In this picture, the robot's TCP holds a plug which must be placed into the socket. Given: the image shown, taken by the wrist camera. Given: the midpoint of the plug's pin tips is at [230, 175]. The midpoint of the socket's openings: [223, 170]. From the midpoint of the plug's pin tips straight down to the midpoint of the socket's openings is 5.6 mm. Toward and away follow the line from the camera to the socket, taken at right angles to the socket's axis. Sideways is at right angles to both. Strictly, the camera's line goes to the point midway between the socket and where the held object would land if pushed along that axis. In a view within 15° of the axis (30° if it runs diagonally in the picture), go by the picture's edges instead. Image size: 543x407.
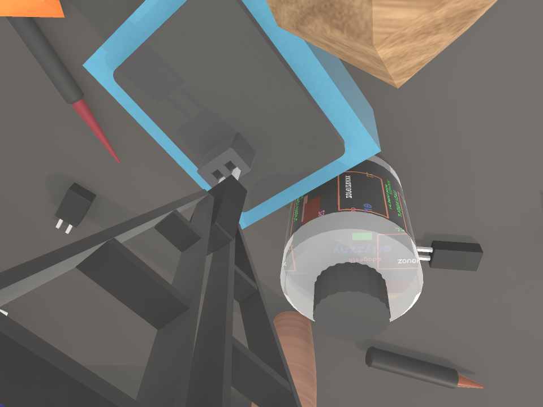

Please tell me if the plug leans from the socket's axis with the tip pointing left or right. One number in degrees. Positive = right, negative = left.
-1
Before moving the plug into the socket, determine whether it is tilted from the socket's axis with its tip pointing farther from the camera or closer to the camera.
Farther
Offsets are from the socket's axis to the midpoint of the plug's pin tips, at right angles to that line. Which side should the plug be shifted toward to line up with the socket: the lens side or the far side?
the far side
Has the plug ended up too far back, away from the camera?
No
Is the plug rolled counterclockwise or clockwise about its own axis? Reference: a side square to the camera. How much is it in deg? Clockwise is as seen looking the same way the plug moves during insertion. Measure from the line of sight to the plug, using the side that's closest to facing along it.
Clockwise, 31°
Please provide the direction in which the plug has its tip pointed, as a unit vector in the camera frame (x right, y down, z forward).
[0.10, -0.56, 0.83]
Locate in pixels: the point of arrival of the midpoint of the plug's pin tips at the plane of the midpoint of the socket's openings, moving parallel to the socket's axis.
[234, 165]
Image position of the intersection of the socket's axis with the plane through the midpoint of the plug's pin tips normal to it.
[219, 180]
